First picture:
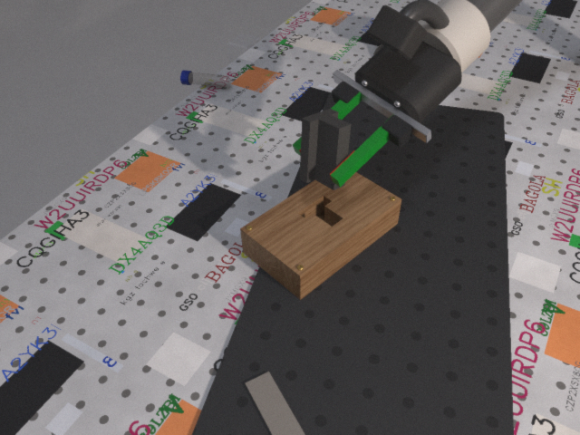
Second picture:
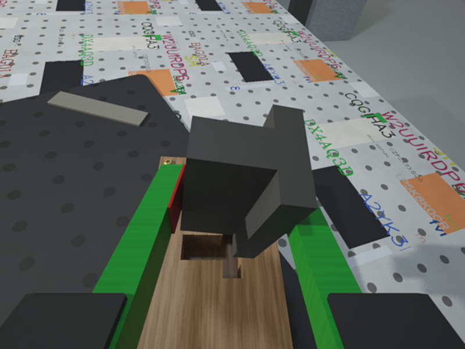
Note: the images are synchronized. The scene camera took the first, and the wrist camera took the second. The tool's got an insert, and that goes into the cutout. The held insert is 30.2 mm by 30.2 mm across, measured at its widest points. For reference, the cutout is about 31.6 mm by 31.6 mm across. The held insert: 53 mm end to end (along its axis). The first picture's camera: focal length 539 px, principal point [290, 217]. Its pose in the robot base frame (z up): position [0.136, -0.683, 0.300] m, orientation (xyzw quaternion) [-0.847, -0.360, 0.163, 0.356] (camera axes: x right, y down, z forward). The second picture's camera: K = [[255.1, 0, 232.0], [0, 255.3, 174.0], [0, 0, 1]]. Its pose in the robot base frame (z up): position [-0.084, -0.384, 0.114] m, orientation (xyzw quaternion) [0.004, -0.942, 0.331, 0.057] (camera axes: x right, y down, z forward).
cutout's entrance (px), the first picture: [324, 213]
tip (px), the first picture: [325, 180]
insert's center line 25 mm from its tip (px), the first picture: [328, 152]
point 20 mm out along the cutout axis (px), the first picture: [324, 195]
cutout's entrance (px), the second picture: [211, 247]
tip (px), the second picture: [218, 219]
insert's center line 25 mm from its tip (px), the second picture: [229, 193]
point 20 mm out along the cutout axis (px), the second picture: [213, 229]
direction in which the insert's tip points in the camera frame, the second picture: [-0.20, 0.49, 0.85]
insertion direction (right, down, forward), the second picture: [-0.11, 0.62, 0.77]
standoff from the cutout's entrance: 34.4 mm
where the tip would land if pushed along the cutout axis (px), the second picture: [213, 251]
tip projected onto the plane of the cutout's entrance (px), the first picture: [324, 211]
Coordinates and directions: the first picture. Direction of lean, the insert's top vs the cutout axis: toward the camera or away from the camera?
away
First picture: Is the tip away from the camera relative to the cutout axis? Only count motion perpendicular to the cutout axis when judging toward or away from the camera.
yes
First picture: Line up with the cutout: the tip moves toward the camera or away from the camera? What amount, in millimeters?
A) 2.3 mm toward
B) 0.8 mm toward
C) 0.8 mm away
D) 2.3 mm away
A
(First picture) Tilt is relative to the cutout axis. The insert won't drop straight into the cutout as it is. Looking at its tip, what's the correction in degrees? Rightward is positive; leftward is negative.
+2°
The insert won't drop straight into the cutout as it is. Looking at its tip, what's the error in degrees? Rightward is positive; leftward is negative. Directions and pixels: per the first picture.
-2°
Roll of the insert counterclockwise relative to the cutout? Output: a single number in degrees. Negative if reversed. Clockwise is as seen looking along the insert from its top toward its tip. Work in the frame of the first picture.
-2
